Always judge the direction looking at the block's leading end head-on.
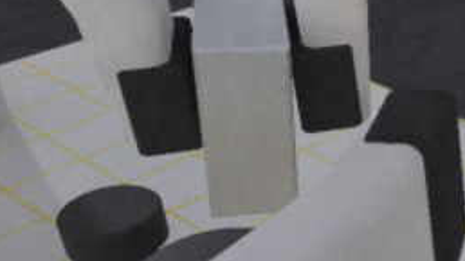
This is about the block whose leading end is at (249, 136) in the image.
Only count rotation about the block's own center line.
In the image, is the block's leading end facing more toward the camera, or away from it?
Toward
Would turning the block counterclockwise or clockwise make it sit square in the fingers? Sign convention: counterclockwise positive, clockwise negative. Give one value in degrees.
+6
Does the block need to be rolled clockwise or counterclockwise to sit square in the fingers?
Counterclockwise
